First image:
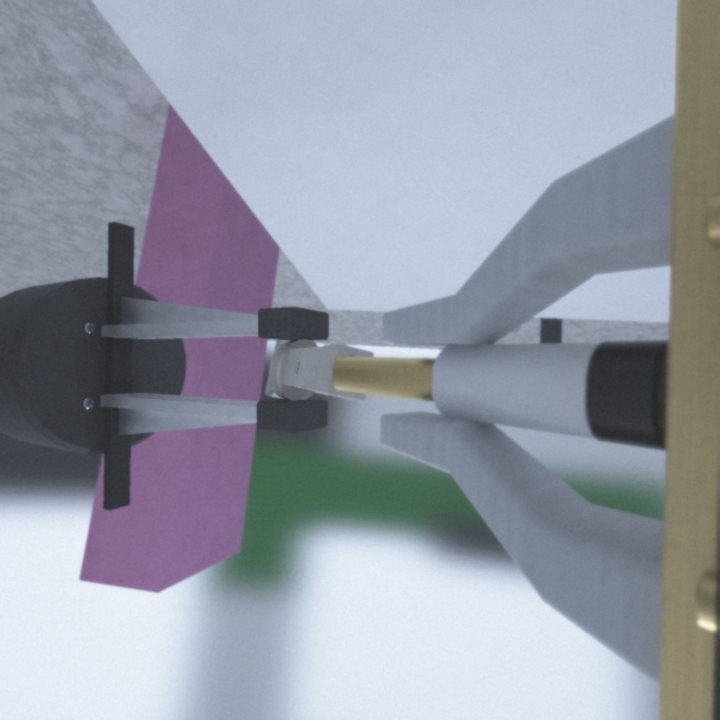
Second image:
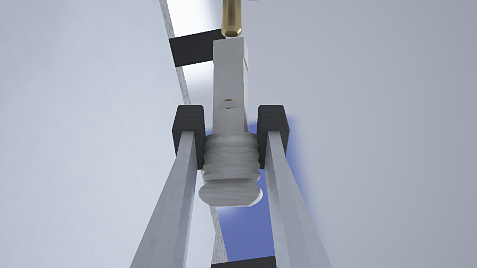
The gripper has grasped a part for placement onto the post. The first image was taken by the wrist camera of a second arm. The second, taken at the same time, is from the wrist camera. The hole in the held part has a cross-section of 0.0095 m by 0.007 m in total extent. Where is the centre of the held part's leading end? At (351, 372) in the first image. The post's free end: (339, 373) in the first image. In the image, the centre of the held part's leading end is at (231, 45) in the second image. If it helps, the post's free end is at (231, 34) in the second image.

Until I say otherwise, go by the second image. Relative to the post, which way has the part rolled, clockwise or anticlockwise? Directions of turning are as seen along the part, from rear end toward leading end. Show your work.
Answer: Across its leading end, its midline runs from (215, 47) to (246, 44)
Matched to the post, that would run from (215, 45) to (246, 45)
So it's rolled about 11° anticlockwise
So: anticlockwise

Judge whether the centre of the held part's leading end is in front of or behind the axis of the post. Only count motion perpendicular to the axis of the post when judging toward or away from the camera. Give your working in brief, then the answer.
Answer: The second image: leading end at (231, 45), post at (231, 34)
The first image: leading end at (351, 372), post at (339, 373)
Let g be the gap along the axis, d the offset away from the second image's camera, and s the offset to the right in the second image
s ≈ -0.1 mm
In the second image it looks 5.0 mm out along the axis: 0.65 g + 0.76 d = 5.0
In the first image it looks -3.3 mm out along the axis: 0.58 g - 0.81 d - 0.06 s = -3.3
Solving: g = 1.6 mm, d = 5.2 mm
So: behind

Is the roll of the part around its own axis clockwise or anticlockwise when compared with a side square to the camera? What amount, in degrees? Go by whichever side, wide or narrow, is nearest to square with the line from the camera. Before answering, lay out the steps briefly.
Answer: Across its leading end, its midline runs from (215, 47) to (246, 44)
Square to the camera, that would run from (215, 45) to (246, 45)
So it's rolled about 11° anticlockwise
So: anticlockwise, 11°

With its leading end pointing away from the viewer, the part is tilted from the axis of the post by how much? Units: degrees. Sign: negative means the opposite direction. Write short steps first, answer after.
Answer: Leading end at (231, 45)
50 mm back along its center line: (231, 153)
If it were straight, that would be at (229, 142)
The difference has a component of 13.8 px away from the viewer
At about 1.22 px/mm, that's 13.8 / 1.22 = 11.3 mm
Its rear end leans asin(11.3 / 50) = 13° that way, so its leading end points toward the viewer
So: -13

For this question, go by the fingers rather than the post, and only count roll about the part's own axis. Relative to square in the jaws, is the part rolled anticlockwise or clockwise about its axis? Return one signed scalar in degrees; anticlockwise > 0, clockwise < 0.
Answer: 11
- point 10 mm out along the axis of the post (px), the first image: (318, 372)
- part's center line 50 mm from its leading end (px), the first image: (296, 369)
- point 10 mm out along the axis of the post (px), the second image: (231, 50)
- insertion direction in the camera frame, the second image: [0.00, -0.86, 0.51]
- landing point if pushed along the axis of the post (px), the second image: (231, 43)
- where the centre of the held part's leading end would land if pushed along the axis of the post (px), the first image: (355, 373)
